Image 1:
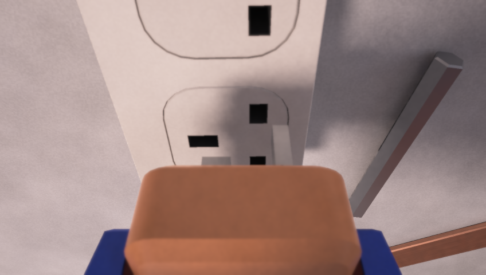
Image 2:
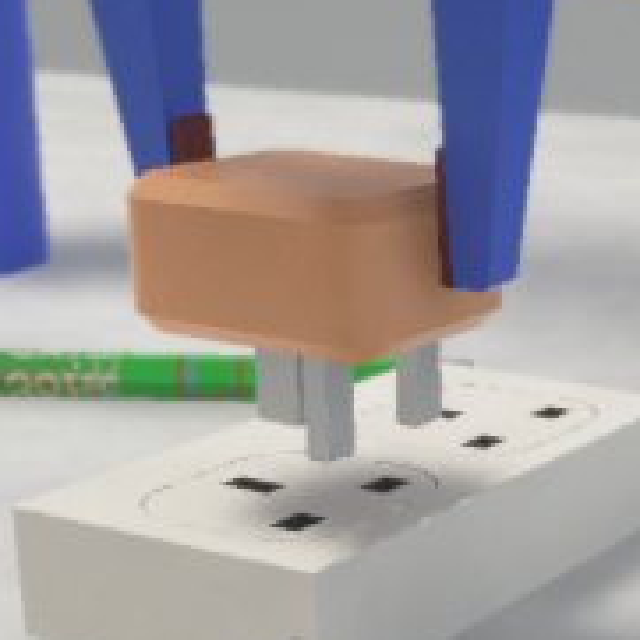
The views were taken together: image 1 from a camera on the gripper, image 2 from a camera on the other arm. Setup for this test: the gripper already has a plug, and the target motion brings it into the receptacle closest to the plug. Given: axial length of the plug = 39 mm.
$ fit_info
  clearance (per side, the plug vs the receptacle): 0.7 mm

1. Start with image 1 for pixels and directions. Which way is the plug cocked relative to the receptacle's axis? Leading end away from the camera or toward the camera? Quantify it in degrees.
0°
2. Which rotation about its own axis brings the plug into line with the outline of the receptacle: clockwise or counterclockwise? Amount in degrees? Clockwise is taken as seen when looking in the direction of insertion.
Counterclockwise, 1°
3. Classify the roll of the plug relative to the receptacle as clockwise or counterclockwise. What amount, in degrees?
Clockwise, 1°
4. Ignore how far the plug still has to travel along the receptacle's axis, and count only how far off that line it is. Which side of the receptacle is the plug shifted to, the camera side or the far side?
The camera side, 2.8 mm.
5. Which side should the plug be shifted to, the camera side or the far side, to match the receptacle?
The far side, 2.8 mm.
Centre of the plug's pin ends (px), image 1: x=243, y=160
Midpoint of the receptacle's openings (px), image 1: x=227, y=141
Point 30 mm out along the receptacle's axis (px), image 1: x=223, y=226
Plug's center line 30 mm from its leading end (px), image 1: x=242, y=259
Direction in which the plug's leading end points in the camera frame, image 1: [0.00, -0.71, 0.71]
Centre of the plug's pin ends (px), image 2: x=326, y=429
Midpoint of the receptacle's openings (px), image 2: x=292, y=492
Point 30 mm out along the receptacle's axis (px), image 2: x=283, y=300
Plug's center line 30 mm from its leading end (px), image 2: x=318, y=231
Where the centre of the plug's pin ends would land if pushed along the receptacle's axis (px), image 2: x=328, y=493
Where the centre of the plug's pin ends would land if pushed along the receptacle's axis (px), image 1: x=243, y=134
